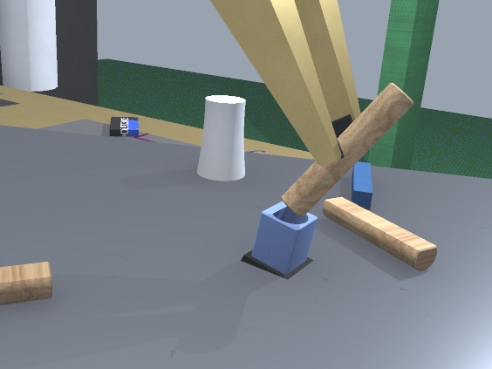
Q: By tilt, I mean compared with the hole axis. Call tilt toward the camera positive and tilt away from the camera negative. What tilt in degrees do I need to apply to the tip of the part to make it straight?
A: -12°

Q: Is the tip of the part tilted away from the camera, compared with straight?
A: No

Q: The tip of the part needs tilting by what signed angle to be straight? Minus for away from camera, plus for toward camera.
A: -12°

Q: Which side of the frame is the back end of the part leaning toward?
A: Right

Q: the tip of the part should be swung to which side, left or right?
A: right
